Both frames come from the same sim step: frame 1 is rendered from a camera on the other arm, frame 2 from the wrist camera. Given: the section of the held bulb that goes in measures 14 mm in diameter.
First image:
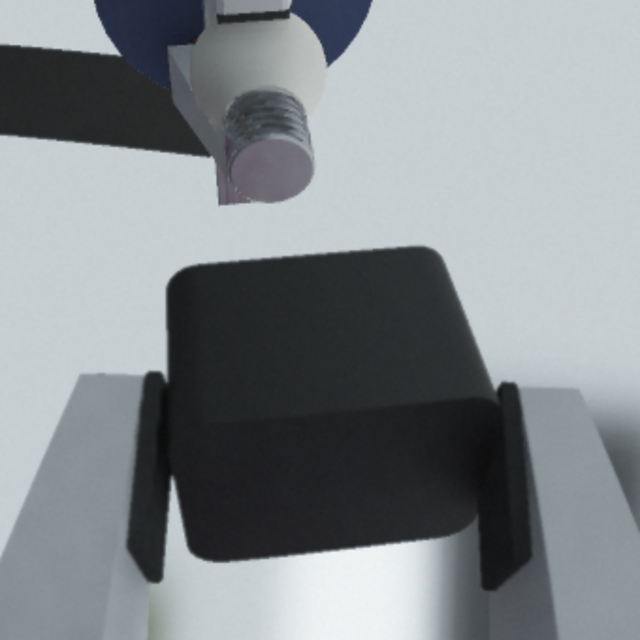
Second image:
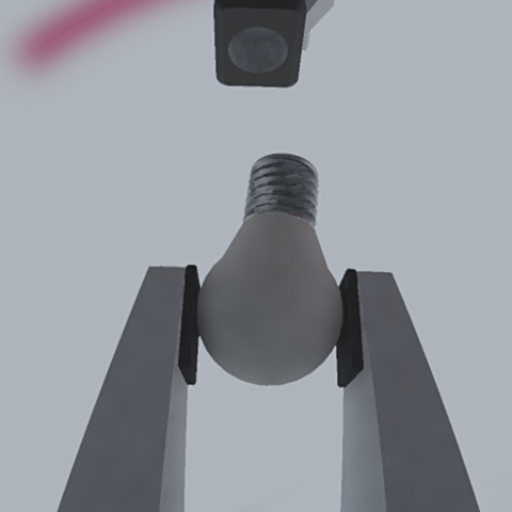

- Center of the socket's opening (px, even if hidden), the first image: x=308, y=318
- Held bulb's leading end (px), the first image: x=272, y=171
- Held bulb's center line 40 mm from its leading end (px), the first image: x=254, y=43
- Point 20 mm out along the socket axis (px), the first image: x=288, y=216
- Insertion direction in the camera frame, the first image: [0.09, 0.67, -0.73]
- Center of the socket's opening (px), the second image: x=258, y=51
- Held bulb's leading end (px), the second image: x=284, y=173
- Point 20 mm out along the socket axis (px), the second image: x=257, y=104
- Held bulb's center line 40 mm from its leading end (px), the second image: x=262, y=371
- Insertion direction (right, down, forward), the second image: [0.02, -0.86, 0.51]
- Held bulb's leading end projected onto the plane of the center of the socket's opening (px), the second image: x=280, y=51
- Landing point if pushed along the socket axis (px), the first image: x=306, y=353
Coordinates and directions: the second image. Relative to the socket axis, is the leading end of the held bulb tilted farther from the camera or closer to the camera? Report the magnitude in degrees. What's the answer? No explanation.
Closer, 1°
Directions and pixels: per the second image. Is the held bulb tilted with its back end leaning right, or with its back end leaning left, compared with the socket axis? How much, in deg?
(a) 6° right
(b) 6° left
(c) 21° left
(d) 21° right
b
